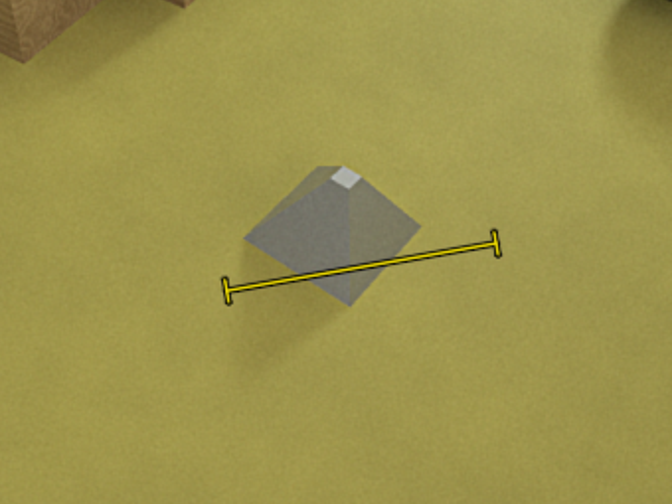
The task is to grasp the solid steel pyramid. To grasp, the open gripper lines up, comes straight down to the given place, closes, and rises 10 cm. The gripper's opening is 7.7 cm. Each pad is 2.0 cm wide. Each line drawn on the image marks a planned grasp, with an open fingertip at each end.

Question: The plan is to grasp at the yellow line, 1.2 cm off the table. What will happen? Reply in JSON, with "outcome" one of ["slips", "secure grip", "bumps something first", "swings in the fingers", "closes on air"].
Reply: {"outcome": "slips"}
